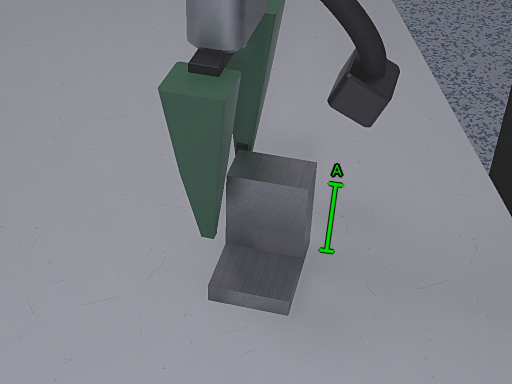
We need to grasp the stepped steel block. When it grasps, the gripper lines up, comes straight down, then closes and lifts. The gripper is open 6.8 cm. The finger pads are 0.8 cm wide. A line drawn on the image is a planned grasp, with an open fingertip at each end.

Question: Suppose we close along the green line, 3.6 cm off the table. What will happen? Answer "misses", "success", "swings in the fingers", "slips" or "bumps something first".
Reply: misses
